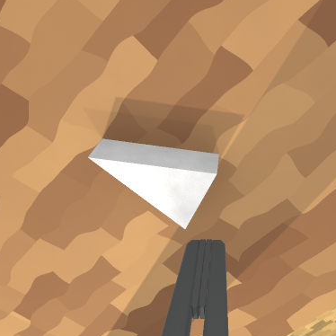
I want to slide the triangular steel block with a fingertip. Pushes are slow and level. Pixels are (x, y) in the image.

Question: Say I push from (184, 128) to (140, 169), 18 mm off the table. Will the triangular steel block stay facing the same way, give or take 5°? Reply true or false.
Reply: false
